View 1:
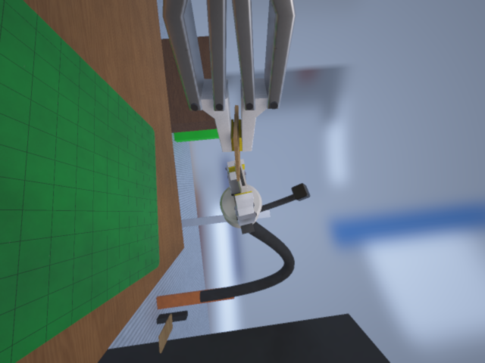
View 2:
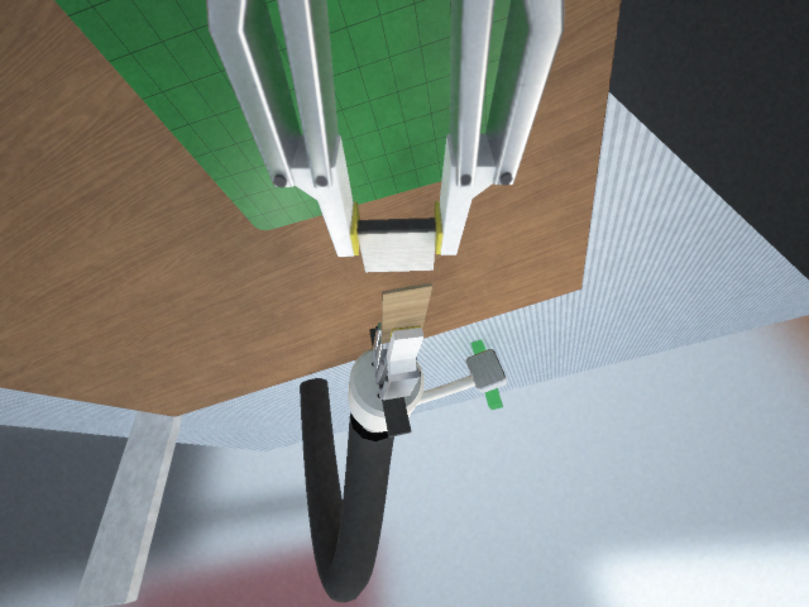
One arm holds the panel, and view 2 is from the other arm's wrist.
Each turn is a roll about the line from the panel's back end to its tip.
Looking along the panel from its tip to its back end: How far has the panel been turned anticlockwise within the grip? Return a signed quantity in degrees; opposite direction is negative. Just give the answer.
3

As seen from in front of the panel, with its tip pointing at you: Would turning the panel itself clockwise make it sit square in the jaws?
Yes

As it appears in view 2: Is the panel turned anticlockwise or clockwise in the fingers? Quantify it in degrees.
Anticlockwise, 3°
